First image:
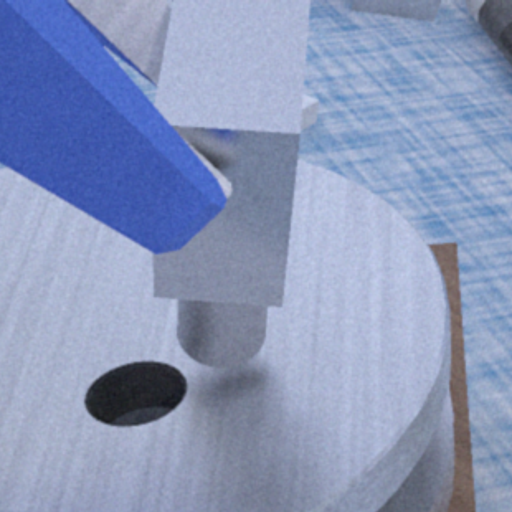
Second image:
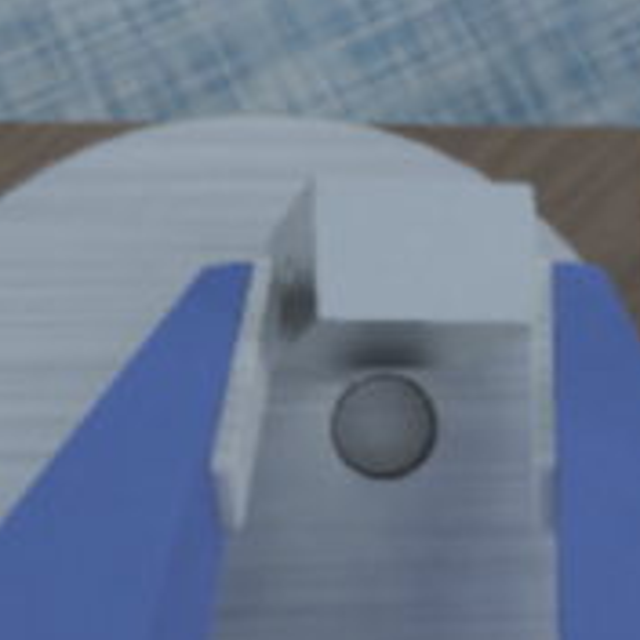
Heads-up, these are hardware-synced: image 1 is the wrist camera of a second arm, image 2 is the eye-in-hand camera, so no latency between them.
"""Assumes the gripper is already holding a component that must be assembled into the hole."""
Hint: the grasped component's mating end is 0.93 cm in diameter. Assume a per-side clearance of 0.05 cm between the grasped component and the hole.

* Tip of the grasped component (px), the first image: (221, 335)
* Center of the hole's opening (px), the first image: (135, 392)
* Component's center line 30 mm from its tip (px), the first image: (232, 107)
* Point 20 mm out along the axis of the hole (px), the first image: (97, 231)
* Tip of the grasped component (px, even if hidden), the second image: (332, 339)
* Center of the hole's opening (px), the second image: (384, 427)
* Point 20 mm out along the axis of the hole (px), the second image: (395, 435)
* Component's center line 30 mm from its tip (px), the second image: (411, 266)
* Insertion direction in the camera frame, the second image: [-0.13, 0.02, 0.99]
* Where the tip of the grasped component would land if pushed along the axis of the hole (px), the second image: (332, 340)
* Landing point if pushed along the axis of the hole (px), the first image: (224, 357)

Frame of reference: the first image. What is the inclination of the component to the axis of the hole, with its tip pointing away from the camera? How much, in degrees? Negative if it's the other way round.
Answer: 14

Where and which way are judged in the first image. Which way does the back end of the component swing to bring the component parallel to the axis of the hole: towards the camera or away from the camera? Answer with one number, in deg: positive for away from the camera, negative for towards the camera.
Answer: 14

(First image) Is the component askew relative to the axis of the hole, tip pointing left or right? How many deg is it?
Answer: Left, 8°

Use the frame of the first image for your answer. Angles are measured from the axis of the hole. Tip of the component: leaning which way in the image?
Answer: Left

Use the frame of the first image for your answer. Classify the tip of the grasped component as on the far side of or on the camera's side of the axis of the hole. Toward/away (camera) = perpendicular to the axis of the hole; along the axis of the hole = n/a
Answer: Far side

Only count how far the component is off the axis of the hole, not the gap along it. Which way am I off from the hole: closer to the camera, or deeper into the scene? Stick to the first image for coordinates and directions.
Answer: Deeper into the scene.
